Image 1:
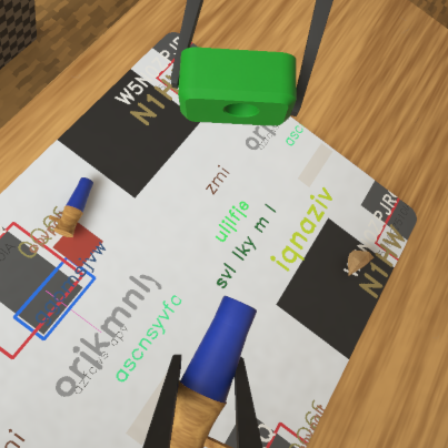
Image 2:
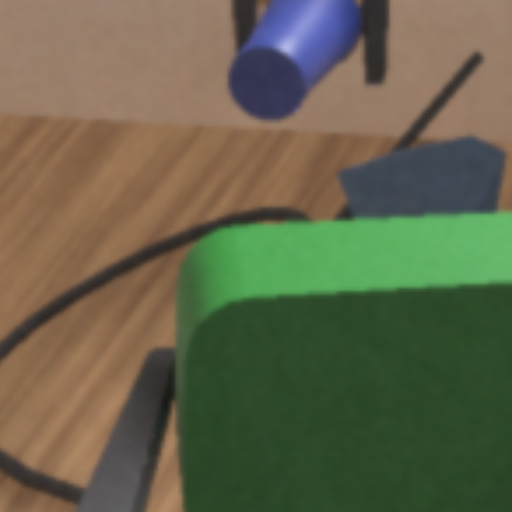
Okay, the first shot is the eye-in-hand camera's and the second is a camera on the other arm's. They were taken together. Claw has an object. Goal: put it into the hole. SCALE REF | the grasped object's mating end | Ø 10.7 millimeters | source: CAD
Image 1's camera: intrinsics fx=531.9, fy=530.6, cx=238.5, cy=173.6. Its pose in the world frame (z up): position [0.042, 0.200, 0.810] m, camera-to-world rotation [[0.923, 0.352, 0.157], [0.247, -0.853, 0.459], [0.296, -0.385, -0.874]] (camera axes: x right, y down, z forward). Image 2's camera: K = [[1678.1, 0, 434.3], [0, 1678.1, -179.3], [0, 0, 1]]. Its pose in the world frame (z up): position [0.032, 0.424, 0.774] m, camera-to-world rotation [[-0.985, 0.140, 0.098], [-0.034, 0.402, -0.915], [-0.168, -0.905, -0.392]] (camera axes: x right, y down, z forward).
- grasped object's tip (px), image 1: (240, 302)
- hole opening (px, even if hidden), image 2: (351, 306)
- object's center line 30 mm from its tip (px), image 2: (320, 11)
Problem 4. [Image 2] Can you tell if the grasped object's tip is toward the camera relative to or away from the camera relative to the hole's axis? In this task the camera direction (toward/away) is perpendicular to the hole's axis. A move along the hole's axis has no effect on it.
toward
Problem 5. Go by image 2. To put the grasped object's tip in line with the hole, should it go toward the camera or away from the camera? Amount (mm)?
away, 1 mm
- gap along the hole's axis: 60 mm
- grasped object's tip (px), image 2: (265, 84)
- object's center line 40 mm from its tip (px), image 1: (181, 442)
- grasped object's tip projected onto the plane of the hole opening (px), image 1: (247, 110)
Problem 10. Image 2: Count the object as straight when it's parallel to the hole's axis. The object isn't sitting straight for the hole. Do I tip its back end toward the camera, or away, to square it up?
Toward
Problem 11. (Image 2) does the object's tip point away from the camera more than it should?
no
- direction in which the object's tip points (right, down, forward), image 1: [0.40, -0.88, 0.27]
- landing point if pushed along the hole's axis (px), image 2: (330, 306)
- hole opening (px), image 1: (241, 110)
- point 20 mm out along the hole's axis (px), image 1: (238, 170)
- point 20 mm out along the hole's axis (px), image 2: (323, 215)
